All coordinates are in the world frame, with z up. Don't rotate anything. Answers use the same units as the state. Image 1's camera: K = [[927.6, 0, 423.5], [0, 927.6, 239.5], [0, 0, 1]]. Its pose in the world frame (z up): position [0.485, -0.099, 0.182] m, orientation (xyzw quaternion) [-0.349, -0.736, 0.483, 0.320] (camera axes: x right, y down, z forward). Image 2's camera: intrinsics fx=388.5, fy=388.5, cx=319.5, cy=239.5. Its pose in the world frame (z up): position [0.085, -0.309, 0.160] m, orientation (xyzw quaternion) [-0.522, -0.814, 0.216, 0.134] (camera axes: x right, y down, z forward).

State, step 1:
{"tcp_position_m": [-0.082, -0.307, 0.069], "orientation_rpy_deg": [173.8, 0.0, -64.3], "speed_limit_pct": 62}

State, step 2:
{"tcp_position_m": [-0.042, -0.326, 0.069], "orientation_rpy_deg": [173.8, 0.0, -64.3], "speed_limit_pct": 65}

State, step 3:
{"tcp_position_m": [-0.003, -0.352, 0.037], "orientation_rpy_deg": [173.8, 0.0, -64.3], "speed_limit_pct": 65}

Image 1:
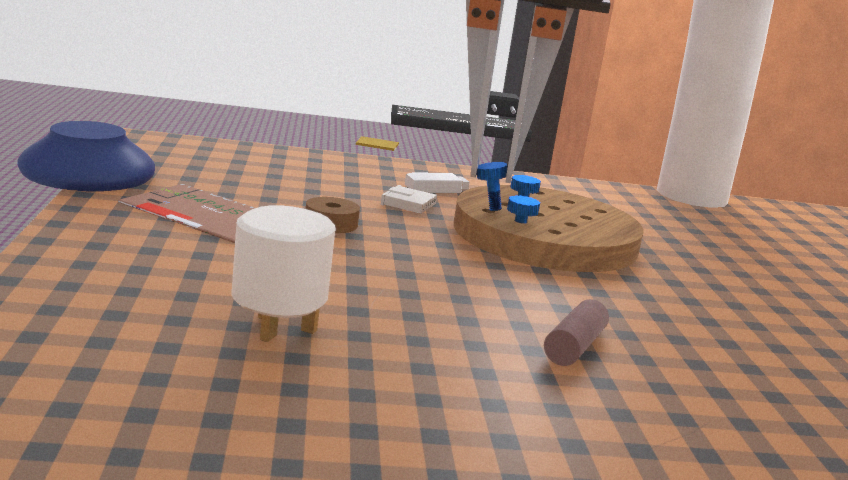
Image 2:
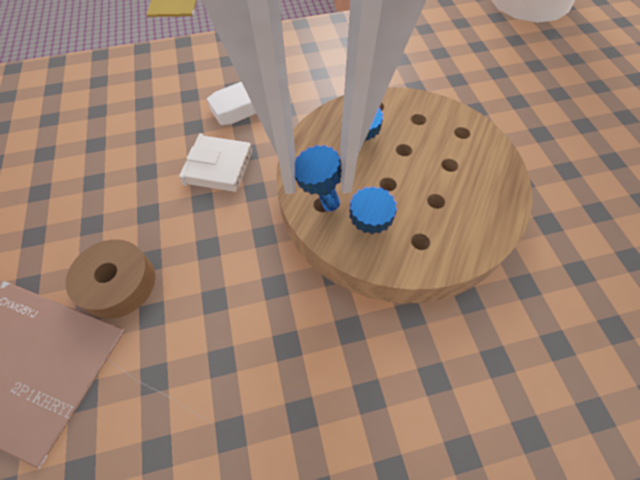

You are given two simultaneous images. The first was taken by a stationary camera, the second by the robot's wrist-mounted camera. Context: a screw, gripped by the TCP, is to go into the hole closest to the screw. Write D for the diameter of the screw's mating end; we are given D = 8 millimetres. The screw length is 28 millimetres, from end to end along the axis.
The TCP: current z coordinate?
0.037 m

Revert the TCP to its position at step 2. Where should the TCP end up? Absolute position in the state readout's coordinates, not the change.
[-0.042, -0.326, 0.069]

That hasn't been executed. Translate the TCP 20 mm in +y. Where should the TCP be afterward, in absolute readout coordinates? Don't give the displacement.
[-0.003, -0.332, 0.037]
